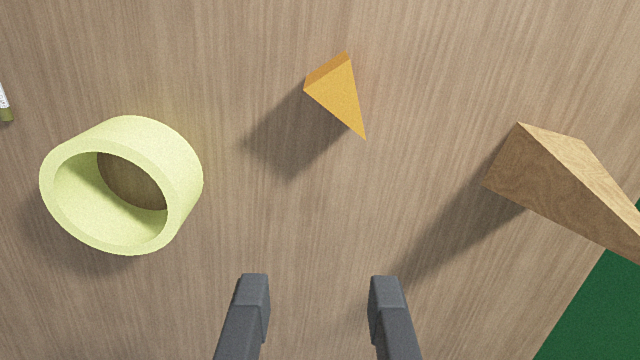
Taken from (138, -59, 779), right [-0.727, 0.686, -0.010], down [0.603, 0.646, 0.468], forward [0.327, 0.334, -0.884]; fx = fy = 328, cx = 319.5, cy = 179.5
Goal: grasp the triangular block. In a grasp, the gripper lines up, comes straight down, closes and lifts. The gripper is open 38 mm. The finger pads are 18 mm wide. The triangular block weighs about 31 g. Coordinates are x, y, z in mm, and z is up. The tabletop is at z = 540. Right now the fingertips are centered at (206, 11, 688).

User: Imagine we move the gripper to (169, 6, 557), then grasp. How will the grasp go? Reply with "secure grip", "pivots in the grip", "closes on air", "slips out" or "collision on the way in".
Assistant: secure grip

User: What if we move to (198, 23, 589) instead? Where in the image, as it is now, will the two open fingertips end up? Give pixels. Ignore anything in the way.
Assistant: (313, 180) and (371, 181)

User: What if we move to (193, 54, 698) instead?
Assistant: (371, 355) and (469, 356)

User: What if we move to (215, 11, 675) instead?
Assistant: (260, 278) and (348, 279)

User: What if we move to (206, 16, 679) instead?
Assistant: (283, 282) and (374, 284)
